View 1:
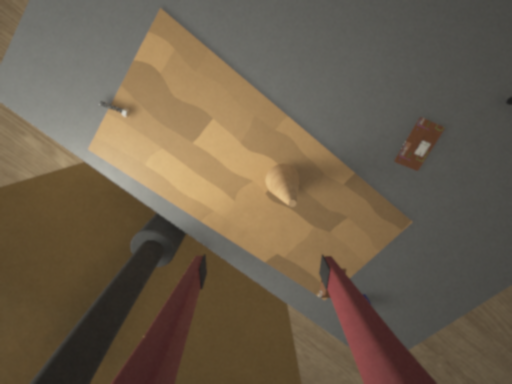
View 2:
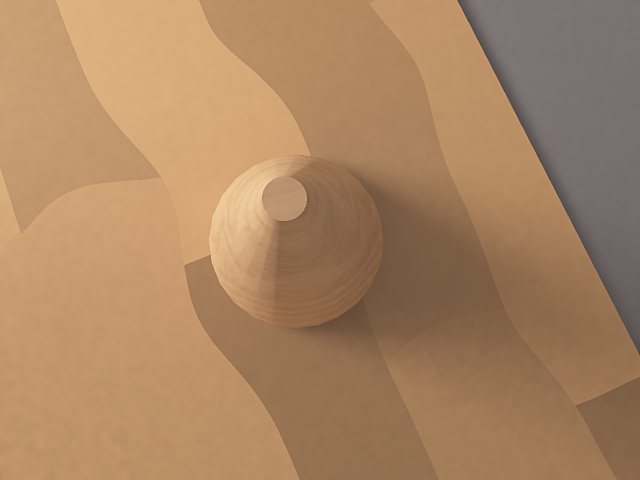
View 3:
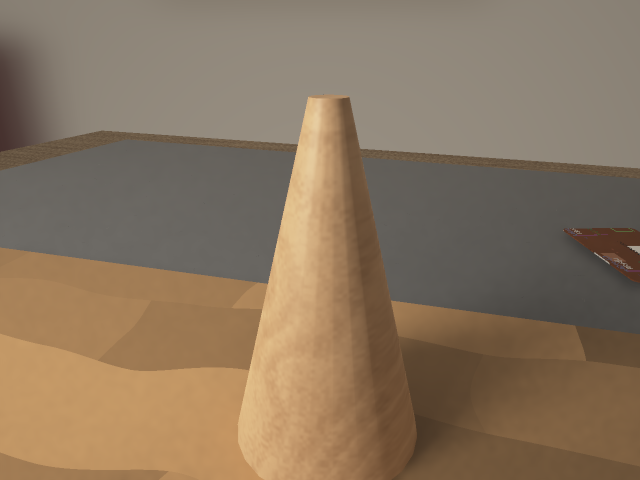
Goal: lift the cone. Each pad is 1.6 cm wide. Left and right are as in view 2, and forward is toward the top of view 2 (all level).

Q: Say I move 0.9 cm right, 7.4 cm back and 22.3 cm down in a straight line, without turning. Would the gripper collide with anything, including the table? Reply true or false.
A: false
